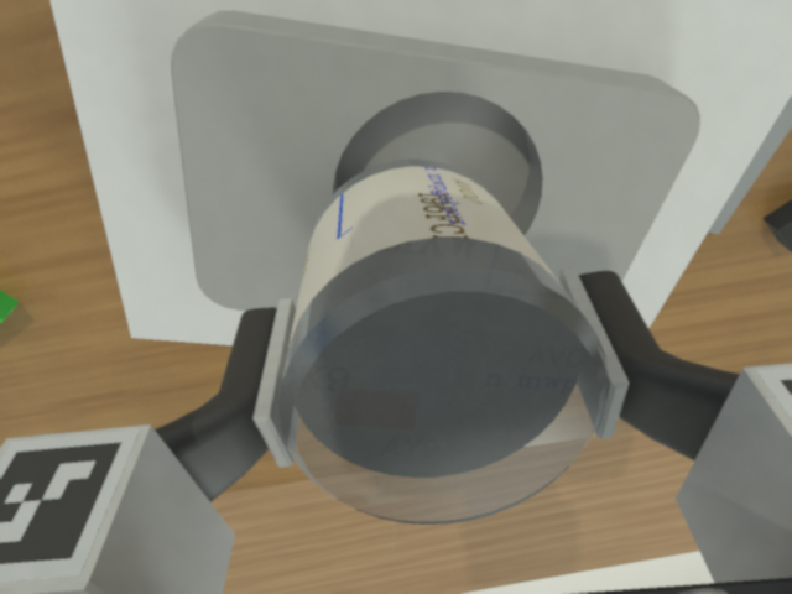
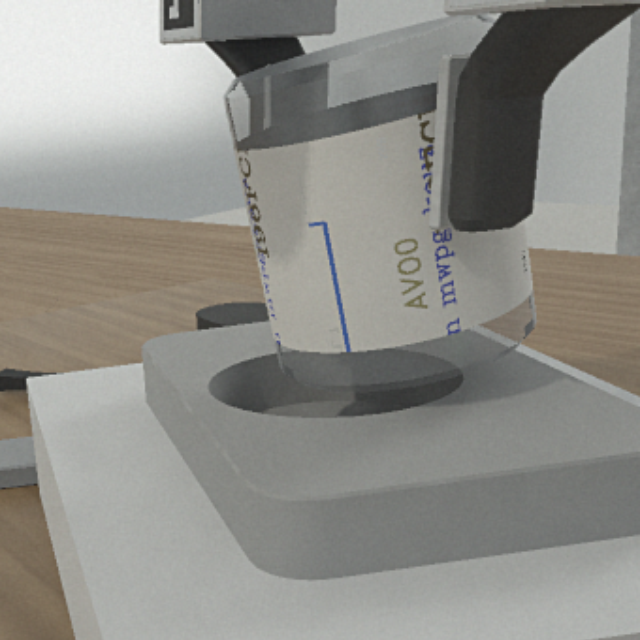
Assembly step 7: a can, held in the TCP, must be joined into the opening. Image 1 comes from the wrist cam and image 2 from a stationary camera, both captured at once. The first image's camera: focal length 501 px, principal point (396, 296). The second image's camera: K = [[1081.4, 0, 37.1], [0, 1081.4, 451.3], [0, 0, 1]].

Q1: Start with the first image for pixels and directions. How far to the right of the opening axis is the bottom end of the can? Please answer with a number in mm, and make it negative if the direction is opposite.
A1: -7.7
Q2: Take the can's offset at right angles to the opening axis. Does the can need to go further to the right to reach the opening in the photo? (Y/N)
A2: Y
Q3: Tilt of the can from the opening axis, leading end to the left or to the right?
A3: Left
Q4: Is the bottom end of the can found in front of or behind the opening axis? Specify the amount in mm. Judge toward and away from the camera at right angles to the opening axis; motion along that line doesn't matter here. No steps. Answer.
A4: Behind, 9.6 mm
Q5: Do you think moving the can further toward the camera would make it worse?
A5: No
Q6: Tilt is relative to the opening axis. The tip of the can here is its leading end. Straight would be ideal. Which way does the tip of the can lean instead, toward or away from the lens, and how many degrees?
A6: Away from the lens, 9°
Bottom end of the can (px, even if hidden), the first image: (409, 256)
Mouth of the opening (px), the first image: (437, 199)
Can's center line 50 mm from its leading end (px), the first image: (446, 418)
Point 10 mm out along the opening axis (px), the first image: (443, 224)
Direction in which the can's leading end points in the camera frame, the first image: [-0.07, -0.49, 0.87]
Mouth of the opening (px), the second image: (331, 378)
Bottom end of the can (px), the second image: (404, 349)
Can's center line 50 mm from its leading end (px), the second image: (354, 55)
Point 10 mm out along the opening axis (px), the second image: (330, 324)
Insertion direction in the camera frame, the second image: [0.11, 0.94, 0.33]
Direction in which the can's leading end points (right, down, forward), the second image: [0.27, 0.91, 0.32]
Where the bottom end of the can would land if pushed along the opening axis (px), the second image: (404, 376)
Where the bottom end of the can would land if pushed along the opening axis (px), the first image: (408, 244)
